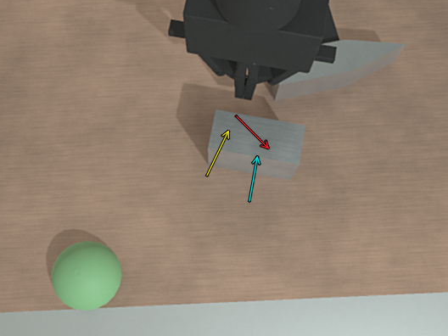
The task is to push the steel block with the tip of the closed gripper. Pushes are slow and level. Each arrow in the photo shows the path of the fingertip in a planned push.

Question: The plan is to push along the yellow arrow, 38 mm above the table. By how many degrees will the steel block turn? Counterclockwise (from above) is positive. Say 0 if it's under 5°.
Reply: -30
